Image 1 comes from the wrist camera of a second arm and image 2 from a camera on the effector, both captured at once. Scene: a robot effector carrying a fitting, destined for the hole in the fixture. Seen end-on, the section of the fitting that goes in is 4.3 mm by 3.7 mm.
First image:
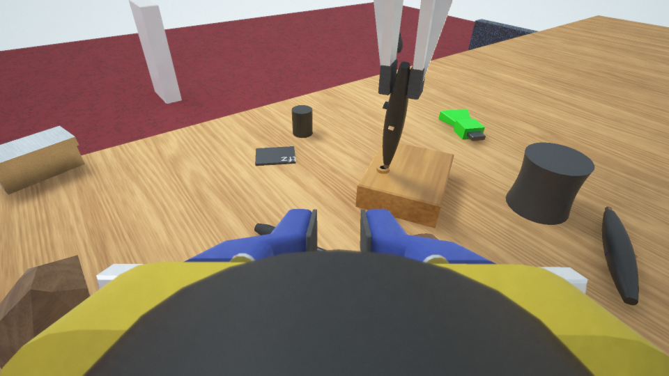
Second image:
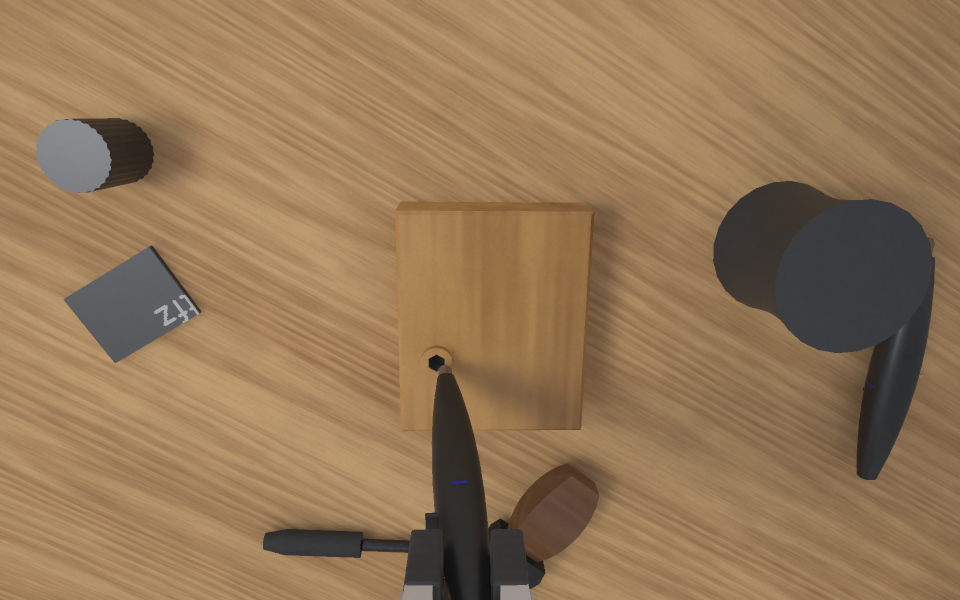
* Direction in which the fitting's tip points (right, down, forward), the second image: [-0.12, -0.53, 0.84]
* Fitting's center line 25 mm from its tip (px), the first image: [390, 141]
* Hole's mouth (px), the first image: [383, 167]
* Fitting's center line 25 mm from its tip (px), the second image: [451, 431]
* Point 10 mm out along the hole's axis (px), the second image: [435, 377]
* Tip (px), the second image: [444, 368]
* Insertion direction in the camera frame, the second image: [-0.04, -0.28, 0.96]

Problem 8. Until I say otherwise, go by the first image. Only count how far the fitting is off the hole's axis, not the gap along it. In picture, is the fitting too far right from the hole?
Yes
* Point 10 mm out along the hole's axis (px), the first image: [384, 154]
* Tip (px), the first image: [386, 167]

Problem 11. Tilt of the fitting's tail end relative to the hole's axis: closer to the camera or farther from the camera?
Closer

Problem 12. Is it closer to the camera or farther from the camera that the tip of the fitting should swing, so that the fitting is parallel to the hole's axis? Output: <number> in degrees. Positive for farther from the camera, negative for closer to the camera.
-17
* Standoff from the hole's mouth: 1.3 mm
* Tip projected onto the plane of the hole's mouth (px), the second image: [444, 366]
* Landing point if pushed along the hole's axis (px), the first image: [386, 168]
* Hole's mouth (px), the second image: [436, 363]

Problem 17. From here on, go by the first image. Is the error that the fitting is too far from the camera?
No

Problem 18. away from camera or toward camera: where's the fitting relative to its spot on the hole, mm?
toward camera, 1.5 mm
